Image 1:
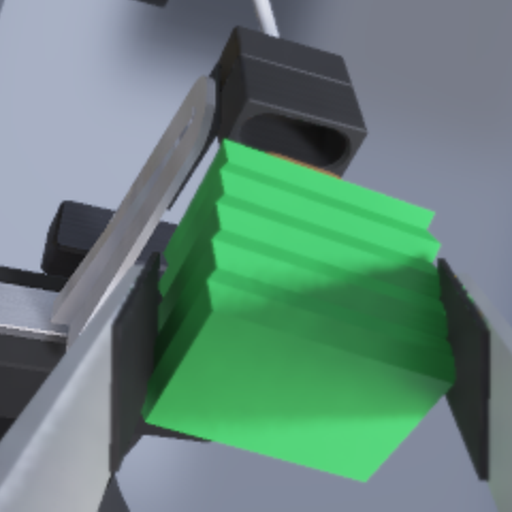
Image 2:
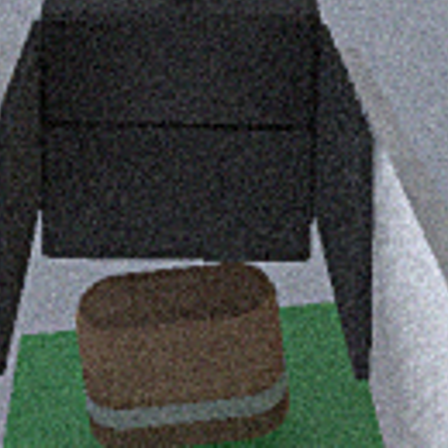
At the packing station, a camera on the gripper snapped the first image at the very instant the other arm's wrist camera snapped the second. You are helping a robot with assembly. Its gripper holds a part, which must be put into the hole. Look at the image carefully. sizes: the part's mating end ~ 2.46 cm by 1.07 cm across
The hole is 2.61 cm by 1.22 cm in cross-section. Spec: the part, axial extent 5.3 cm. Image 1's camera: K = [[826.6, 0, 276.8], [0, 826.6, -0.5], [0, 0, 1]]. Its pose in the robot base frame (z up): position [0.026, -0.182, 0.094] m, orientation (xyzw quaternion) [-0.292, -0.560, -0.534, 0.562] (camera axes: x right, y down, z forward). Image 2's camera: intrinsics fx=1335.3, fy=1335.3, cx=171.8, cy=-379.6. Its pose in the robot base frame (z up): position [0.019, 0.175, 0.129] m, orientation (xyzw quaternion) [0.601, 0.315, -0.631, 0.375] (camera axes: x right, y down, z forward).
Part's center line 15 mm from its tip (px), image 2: (188, 405)
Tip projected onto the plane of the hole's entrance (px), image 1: (290, 151)
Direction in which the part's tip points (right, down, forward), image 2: [-0.12, -0.98, -0.16]
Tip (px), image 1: (295, 179)
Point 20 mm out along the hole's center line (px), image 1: (307, 207)

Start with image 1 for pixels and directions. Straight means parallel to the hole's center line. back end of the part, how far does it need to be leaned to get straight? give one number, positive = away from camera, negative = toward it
+2°

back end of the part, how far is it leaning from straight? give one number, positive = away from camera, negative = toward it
-2°

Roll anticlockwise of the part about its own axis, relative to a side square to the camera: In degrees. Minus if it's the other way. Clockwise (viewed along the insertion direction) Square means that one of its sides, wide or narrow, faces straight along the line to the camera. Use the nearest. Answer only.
-24
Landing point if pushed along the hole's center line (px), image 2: (175, 227)
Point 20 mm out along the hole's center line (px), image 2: (173, 357)
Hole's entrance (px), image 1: (294, 143)

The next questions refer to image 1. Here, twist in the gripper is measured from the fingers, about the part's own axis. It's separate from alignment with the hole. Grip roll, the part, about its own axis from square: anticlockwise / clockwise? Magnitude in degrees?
Clockwise, 23°

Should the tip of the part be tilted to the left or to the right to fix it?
The tip should be tilted to the left.
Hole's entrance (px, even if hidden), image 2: (175, 214)
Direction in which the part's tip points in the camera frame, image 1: [0.02, -0.51, 0.86]

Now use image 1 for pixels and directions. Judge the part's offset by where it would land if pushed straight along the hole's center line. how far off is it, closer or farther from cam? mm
farther, 2 mm
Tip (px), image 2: (174, 294)

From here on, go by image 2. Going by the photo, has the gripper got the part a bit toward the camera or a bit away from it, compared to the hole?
A bit toward the camera, 2 mm.

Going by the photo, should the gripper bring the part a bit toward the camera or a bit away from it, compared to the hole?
A bit away from the camera, 2 mm.
